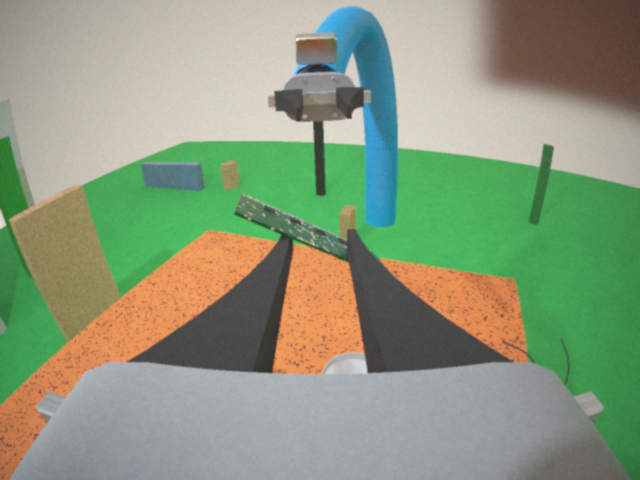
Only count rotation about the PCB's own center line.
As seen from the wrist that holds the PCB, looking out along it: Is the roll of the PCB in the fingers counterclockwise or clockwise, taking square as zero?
Clockwise
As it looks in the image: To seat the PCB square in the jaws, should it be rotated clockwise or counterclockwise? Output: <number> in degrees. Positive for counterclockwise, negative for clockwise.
27
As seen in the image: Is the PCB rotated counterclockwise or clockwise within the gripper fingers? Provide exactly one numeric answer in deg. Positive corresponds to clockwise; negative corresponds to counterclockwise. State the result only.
27
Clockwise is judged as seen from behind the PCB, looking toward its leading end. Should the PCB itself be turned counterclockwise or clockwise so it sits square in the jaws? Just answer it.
Counterclockwise
